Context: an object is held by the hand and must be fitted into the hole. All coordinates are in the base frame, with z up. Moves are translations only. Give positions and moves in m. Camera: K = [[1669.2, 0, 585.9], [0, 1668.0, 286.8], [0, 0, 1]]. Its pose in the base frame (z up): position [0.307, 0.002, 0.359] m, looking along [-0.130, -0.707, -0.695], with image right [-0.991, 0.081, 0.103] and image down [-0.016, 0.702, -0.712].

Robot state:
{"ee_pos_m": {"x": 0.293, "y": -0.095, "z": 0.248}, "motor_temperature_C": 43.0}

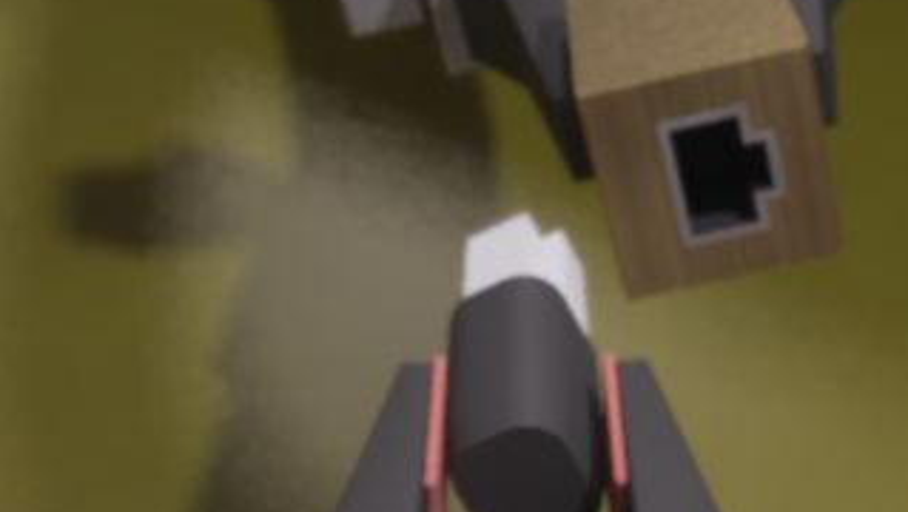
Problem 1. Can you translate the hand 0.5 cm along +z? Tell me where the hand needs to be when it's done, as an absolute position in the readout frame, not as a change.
{"x": 0.293, "y": -0.095, "z": 0.253}
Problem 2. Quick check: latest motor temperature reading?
43.0 C
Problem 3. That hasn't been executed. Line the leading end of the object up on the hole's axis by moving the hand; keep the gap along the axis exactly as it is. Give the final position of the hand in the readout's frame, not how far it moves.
{"x": 0.274, "y": -0.097, "z": 0.259}
